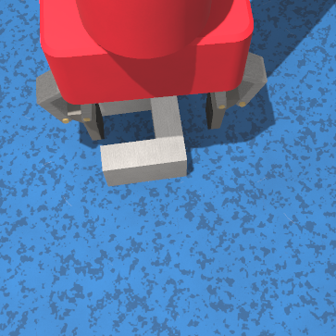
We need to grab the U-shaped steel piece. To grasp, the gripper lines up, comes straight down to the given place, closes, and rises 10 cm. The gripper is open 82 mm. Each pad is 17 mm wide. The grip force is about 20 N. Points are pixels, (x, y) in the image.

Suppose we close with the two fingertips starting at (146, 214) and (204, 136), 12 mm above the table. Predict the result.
It slips out as the fingers close.
